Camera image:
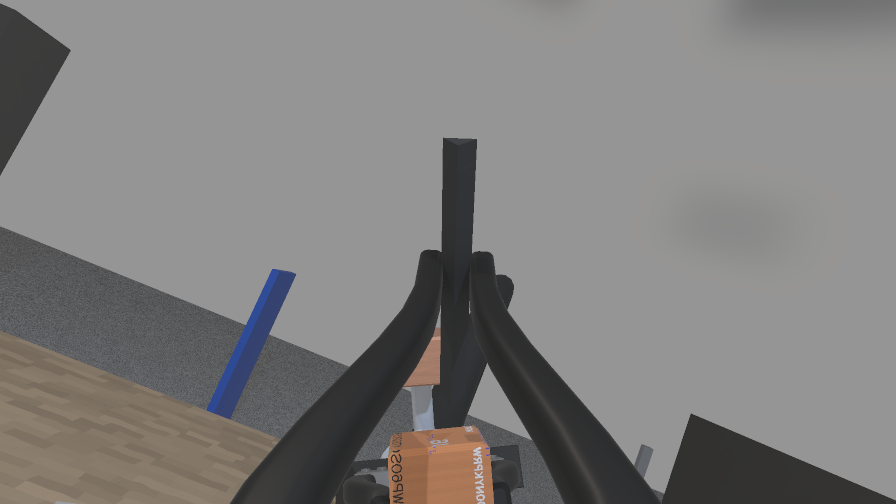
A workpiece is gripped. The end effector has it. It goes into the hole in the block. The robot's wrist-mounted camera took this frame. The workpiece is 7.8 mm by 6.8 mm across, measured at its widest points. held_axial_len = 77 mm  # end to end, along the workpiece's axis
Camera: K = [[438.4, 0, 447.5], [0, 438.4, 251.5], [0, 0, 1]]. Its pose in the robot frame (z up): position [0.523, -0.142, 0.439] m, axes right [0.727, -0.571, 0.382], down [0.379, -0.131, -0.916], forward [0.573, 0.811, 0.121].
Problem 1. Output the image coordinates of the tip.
(451, 396)
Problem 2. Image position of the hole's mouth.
(439, 435)
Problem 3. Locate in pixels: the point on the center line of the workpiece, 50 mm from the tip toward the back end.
(456, 248)
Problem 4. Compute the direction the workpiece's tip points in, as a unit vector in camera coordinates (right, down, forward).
[-0.02, 0.89, 0.45]
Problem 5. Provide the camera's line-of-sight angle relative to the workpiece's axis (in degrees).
45°
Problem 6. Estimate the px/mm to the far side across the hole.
0.9
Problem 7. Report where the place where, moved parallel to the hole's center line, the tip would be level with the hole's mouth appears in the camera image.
(455, 443)
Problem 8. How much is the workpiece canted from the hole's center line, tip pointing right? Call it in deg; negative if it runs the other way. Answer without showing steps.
-4
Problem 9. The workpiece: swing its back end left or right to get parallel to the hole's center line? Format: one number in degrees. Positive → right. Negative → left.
-4
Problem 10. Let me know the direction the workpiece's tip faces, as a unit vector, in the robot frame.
[0.58, 0.26, -0.77]
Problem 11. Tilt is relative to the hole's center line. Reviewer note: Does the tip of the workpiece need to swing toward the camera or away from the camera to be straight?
The tip needs to swing 35° toward the camera.
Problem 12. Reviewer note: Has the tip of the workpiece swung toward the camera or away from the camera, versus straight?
The tip has swung 35° away from the camera.
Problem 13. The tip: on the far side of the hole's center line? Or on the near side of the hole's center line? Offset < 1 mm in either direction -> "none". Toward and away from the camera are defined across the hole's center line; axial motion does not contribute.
near side
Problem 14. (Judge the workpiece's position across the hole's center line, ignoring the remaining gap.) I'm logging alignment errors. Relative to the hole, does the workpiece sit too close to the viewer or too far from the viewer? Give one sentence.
It sits too close to the viewer.
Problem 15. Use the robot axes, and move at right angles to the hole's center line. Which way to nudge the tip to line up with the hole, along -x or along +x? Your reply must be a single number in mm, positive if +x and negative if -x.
2.2
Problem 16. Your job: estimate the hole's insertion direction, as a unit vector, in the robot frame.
[0.35, -0.28, -0.89]
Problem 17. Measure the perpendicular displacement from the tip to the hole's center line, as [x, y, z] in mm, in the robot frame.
[2.2, 9.7, -2.2]
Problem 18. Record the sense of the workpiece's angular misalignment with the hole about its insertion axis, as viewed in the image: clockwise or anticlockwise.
clockwise
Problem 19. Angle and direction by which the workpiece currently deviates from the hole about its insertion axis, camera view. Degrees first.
11° clockwise
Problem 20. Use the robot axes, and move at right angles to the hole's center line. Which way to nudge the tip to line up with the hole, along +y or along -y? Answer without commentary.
+y
